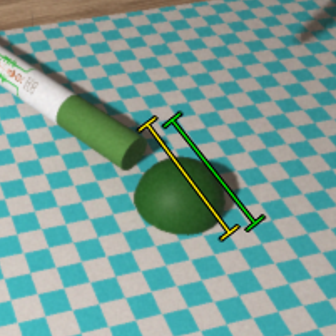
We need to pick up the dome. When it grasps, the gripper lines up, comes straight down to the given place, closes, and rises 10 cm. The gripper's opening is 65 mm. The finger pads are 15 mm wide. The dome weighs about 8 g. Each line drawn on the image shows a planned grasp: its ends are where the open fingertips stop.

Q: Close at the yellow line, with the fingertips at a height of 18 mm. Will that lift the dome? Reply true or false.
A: false
